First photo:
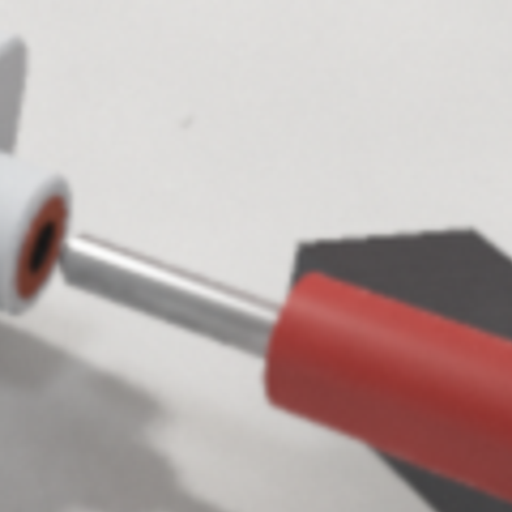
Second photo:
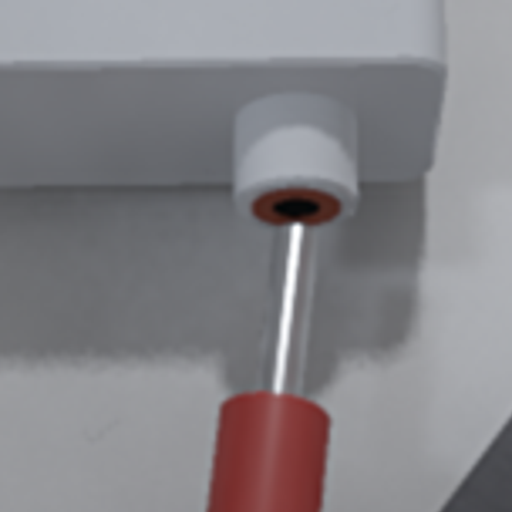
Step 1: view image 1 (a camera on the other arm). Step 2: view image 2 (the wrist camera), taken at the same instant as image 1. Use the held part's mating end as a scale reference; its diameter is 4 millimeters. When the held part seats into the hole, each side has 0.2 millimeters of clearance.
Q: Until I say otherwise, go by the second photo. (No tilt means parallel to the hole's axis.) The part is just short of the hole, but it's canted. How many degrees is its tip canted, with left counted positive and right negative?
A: -6°

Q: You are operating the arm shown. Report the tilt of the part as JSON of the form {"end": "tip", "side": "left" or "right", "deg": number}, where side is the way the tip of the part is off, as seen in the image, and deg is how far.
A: {"end": "tip", "side": "right", "deg": 6}

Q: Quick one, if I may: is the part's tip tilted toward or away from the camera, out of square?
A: Away

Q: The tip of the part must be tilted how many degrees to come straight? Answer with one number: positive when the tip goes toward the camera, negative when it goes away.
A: +4°
